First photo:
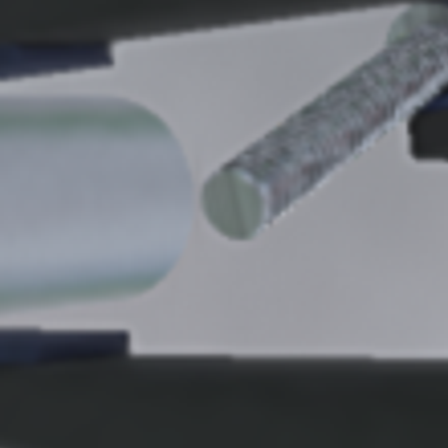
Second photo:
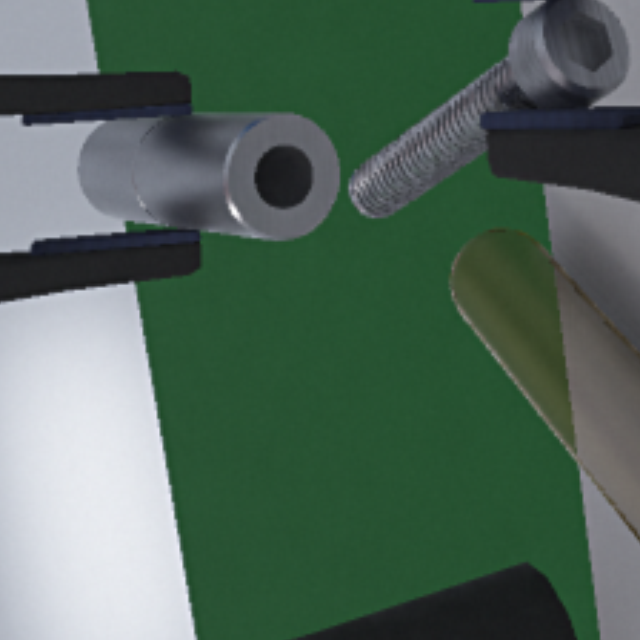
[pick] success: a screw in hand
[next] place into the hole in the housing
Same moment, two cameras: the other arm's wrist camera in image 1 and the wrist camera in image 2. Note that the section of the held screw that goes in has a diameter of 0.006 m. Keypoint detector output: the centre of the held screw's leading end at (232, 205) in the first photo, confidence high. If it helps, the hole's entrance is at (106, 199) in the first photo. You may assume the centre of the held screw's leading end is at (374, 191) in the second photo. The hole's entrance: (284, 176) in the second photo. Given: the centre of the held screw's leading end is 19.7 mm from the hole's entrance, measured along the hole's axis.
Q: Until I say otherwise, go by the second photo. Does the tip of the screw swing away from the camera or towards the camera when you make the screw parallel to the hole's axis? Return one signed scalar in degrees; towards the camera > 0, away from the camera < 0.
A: 5

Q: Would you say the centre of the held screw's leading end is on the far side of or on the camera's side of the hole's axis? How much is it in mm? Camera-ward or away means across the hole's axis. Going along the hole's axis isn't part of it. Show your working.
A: The second photo: tip at (374, 191), hole at (284, 176)
The first photo: tip at (232, 205), hole at (106, 199)
Let g be the gap along the axis, d the offset away from the second photo's camera, and s the offset downward in the second photo
s ≈ 1.0 mm
In the second photo it looks 9.2 mm out along the axis: 0.43 g + 0.9 d - 0.01 s = 9.2
In the first photo it looks 9.6 mm out along the axis: 0.52 g - 0.84 d + 0.13 s = 9.6
Solving: g = 19.6 mm, d = 0.9 mm
Answer: 0.9 mm to the far side

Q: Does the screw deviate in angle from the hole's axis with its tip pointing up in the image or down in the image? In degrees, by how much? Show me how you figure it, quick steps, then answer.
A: Tip at (374, 191)
30 mm back along its center line: (509, 95)
If it were straight, that would be at (535, 202)
The difference has a component of 105.4 px up in the image
At about 11.39 px/mm, that's 105.4 / 11.39 = 9.3 mm
Its rear end leans asin(9.3 / 30) = 18° that way, so its tip points down in the image
Answer: 18 deg down
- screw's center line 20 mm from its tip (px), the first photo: (344, 121)
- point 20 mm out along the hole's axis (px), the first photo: (242, 191)
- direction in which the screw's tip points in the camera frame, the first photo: [-0.56, 0.35, -0.75]
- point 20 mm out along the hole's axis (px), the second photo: (368, 181)
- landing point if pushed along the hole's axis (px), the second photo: (291, 185)
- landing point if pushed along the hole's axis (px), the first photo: (97, 215)

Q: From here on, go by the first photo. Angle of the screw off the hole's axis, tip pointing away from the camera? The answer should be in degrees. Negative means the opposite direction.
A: 2

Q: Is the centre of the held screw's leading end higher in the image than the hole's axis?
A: no

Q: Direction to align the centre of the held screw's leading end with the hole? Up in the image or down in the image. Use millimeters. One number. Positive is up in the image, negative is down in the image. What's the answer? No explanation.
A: 1.1
